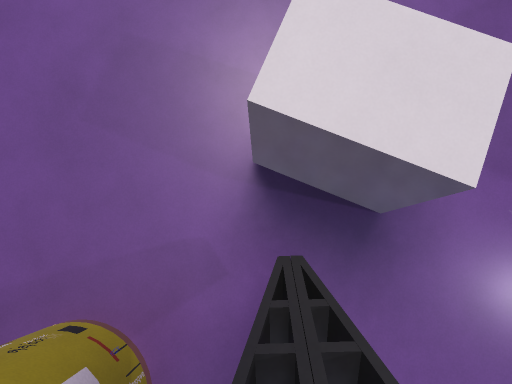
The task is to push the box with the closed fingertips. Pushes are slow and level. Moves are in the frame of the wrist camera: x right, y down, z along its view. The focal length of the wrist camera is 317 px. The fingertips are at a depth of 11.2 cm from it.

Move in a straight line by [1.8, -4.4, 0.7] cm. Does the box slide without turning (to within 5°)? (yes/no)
yes

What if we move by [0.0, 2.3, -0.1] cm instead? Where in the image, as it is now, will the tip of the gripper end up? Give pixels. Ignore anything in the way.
[290, 340]

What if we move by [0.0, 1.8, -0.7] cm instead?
[292, 333]
